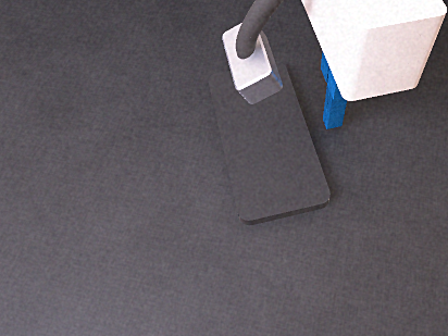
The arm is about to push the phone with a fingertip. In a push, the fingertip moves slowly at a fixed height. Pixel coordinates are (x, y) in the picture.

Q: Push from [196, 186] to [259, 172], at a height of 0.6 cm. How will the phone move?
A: It slides, and turns counterclockwise by about 15° (seen from above).
